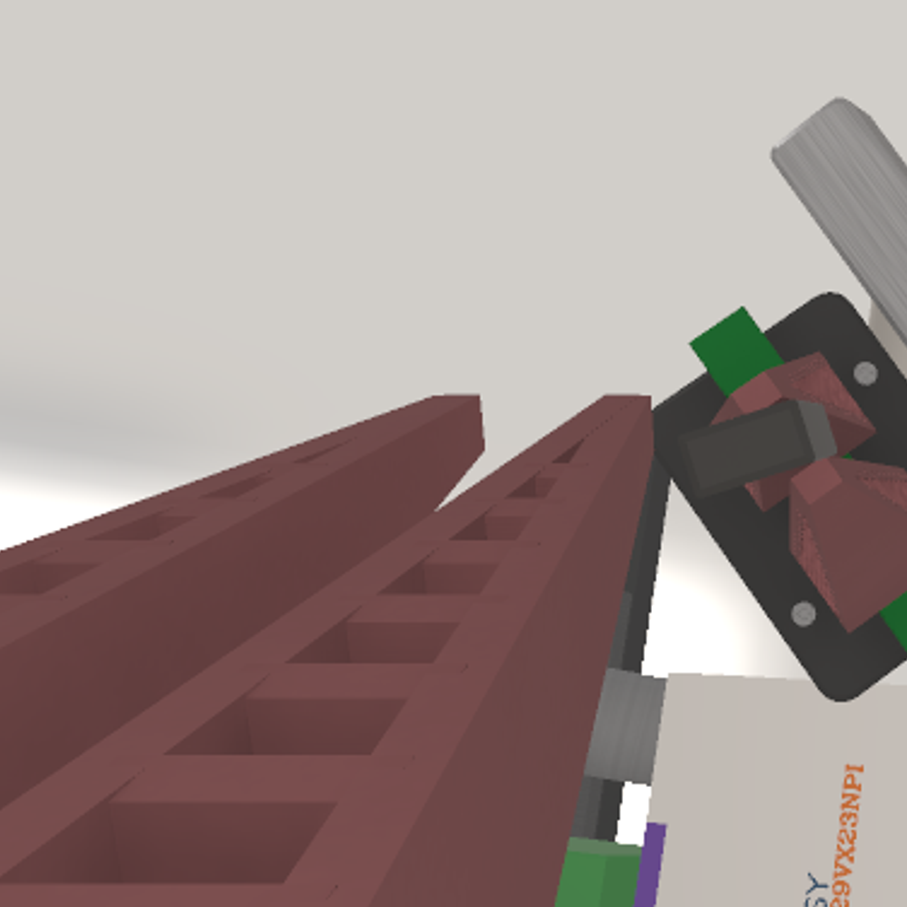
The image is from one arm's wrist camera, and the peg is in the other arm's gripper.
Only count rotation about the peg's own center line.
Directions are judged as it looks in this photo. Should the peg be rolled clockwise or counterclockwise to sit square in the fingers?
counterclockwise
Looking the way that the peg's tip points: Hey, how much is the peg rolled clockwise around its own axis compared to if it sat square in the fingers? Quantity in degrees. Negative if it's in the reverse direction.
-18
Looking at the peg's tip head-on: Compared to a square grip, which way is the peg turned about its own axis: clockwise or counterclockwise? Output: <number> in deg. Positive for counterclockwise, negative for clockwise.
-18
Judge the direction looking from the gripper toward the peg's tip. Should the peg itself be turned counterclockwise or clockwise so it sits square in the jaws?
clockwise
